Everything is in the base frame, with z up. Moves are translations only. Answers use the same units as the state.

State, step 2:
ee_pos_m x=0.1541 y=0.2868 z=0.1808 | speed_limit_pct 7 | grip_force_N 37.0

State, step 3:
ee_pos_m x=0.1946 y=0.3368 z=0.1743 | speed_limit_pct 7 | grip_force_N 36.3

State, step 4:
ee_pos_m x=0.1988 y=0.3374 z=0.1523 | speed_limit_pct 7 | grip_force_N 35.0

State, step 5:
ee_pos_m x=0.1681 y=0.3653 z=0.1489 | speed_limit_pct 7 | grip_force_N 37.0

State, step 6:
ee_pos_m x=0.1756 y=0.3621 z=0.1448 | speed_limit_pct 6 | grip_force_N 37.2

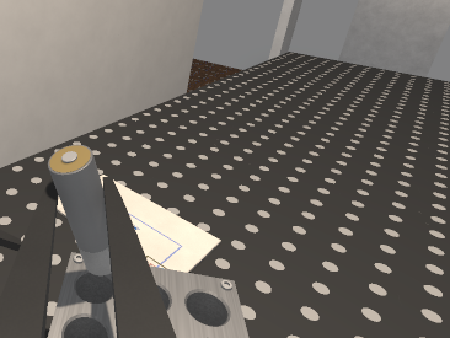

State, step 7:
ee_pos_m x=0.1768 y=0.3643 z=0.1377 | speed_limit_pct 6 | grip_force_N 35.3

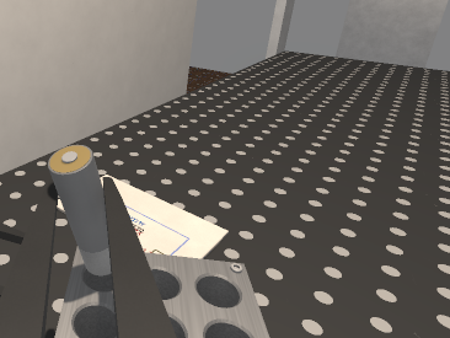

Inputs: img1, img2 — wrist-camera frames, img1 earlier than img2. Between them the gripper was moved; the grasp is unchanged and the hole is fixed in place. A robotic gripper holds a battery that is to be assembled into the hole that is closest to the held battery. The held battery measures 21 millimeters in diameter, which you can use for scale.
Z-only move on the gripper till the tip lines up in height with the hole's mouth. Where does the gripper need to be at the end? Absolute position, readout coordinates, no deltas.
x=0.1768 y=0.3643 z=0.1278
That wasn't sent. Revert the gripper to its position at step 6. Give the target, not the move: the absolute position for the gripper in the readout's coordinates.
x=0.1756 y=0.3621 z=0.1448
